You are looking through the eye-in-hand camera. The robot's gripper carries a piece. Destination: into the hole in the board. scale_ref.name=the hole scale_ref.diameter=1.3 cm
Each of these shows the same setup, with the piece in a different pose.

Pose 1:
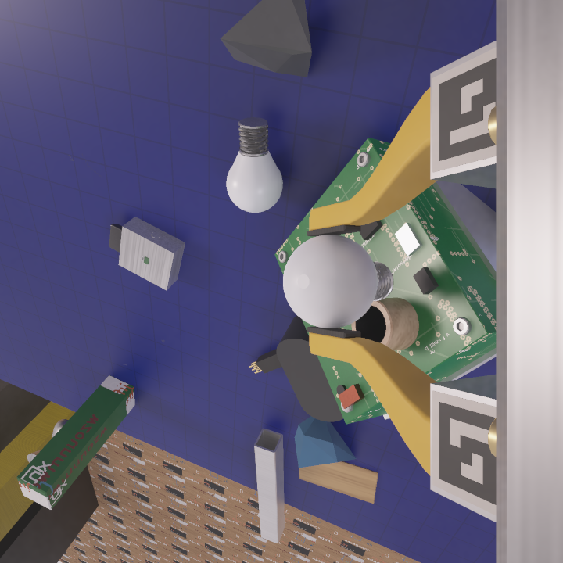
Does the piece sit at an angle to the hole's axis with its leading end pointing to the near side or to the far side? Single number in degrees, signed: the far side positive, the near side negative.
16

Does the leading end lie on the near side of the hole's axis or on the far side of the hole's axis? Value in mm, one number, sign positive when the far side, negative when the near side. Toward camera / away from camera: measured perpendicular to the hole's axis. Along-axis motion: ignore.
-7.0

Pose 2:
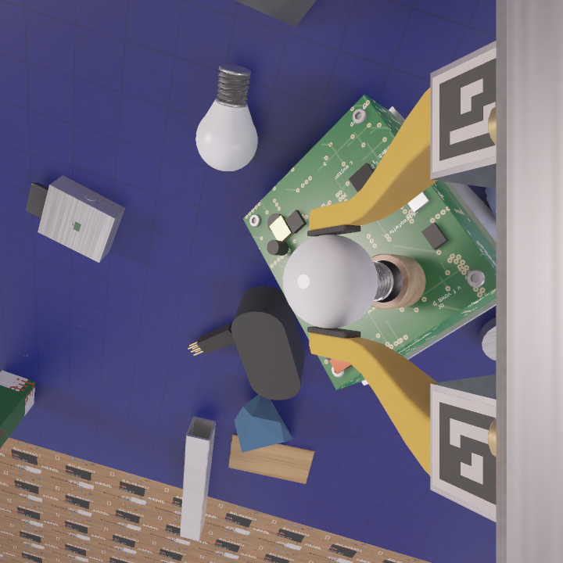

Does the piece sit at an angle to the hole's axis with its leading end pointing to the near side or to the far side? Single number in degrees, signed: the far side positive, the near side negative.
0

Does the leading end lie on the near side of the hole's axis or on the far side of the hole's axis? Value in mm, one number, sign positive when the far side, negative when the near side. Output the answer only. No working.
0.0

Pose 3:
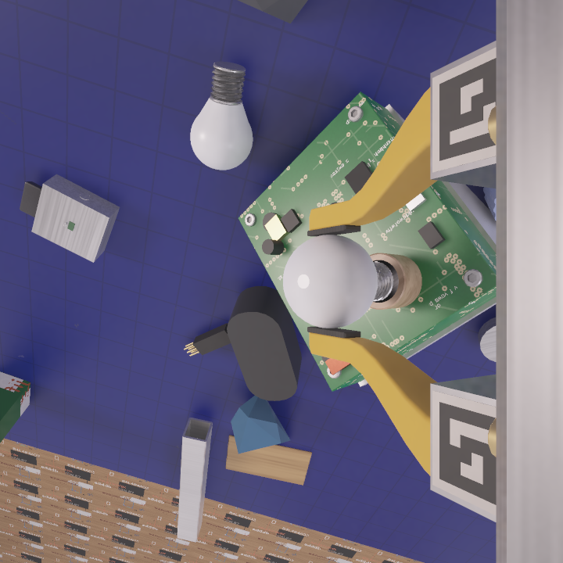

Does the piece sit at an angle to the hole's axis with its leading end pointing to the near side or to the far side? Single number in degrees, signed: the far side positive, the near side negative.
0

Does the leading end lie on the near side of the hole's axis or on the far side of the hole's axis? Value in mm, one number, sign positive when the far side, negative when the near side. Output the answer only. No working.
-0.1

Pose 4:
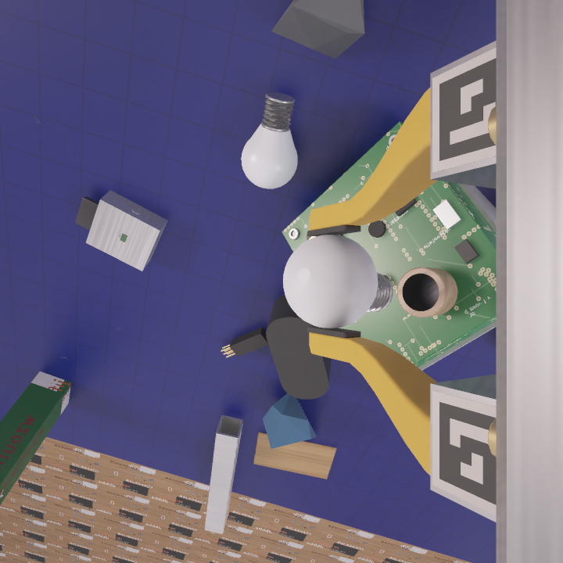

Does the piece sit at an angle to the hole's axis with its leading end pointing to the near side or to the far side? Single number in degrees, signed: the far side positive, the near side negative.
1

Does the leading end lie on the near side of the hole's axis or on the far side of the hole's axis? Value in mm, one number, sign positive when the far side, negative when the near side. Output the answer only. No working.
3.2

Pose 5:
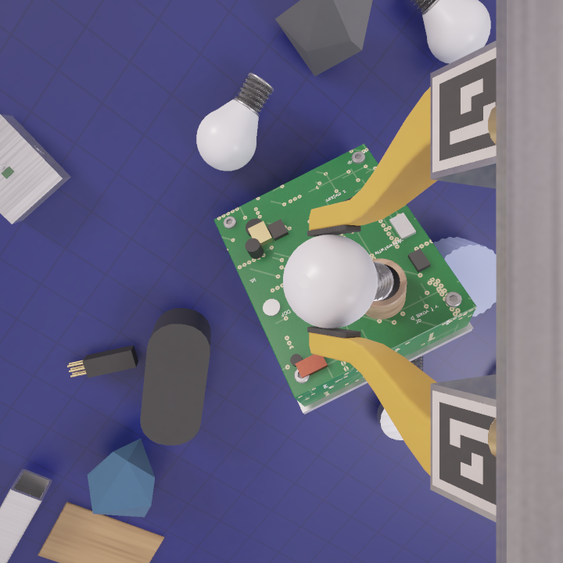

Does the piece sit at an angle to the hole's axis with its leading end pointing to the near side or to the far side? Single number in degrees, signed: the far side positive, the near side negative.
21

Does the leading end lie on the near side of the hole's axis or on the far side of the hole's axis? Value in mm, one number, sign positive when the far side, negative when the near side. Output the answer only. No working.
-4.7

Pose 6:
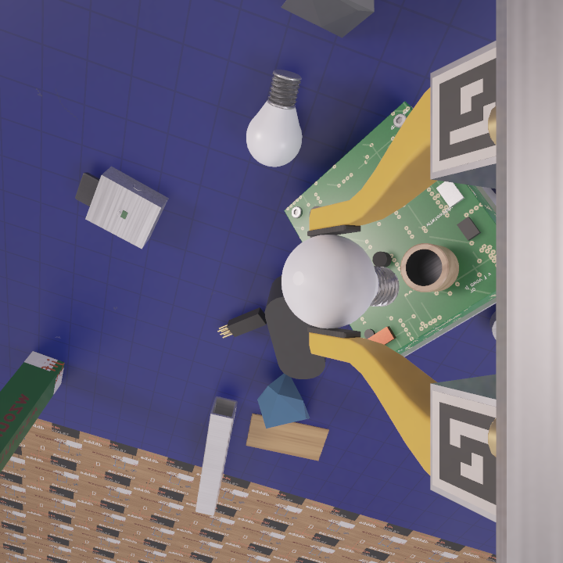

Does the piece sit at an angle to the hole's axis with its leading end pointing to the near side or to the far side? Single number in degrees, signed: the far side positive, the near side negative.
-7

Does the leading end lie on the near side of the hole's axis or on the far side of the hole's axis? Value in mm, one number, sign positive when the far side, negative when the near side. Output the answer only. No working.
1.1

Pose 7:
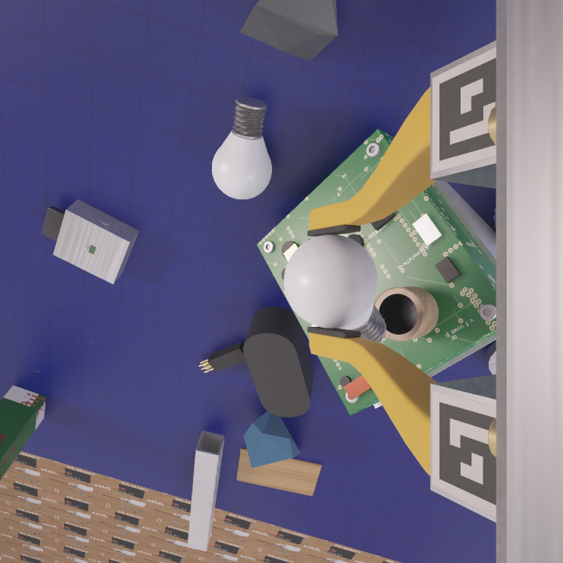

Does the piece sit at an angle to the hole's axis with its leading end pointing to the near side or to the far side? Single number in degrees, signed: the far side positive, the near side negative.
9

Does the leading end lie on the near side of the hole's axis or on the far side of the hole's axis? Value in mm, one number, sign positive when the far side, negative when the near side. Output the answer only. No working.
3.2

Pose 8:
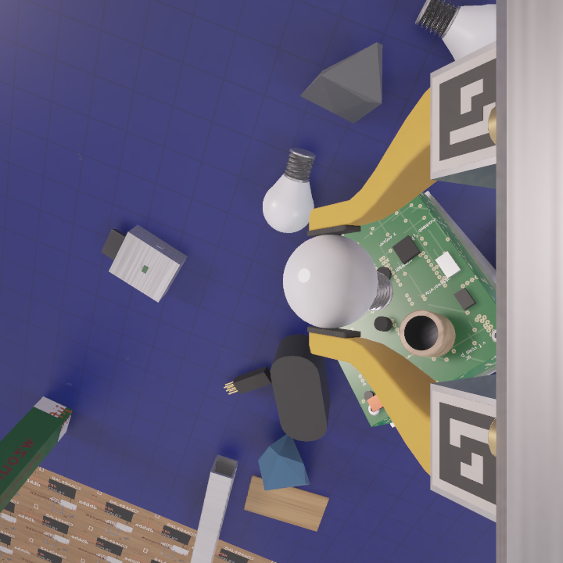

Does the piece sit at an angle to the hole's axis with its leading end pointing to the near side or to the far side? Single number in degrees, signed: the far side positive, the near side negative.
0
